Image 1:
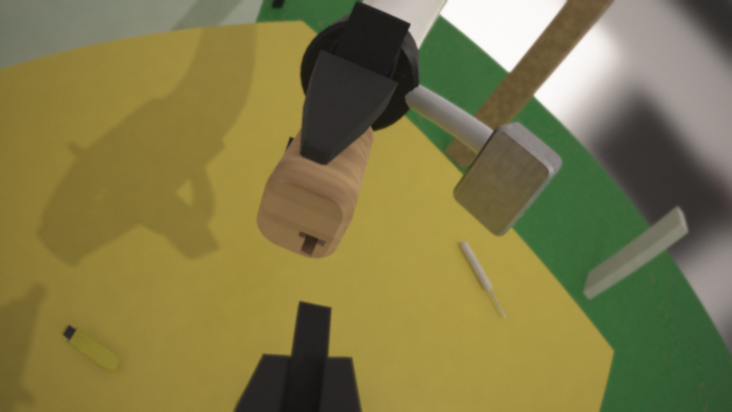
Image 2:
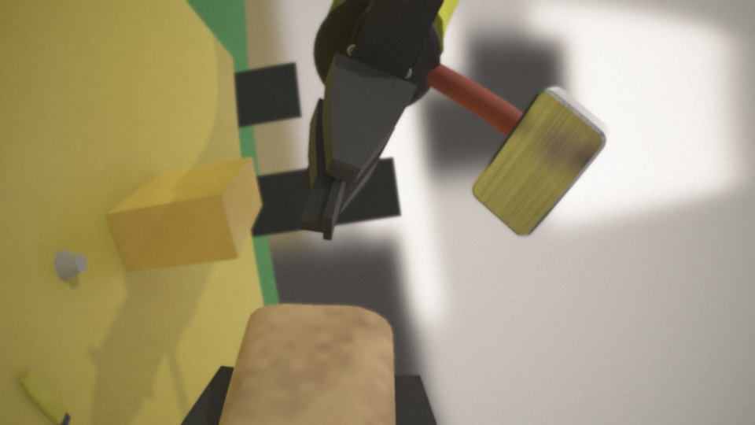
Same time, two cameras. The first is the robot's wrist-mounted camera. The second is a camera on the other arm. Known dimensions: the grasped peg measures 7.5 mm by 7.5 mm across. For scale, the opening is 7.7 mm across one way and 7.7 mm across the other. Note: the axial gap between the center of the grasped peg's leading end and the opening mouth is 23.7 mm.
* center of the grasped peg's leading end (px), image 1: (312, 313)
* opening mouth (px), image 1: (309, 245)
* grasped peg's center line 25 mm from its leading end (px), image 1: (302, 410)
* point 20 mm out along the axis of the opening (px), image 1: (289, 299)
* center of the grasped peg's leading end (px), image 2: (315, 227)
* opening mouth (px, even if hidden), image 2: (286, 321)
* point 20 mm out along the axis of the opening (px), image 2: (301, 257)
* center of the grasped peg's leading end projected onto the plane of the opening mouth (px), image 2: (300, 302)
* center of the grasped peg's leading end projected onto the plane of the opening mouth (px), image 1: (332, 245)
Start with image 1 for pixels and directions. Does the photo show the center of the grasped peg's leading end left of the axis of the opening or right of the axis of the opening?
right
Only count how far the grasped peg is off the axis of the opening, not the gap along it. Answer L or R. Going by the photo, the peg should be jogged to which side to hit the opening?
L
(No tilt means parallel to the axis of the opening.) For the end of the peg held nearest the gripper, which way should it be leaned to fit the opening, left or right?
left
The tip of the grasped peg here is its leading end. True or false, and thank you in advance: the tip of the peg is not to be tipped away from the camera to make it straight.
True
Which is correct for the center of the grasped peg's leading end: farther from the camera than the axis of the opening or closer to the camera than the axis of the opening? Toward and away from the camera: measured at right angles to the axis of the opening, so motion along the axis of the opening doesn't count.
closer
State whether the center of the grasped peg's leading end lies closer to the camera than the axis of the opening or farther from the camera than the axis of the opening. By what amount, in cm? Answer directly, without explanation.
closer, 0.30 cm
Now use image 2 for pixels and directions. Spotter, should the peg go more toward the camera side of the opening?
No
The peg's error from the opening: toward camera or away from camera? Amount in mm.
Toward camera, 6.7 mm.
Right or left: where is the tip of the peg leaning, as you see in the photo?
left
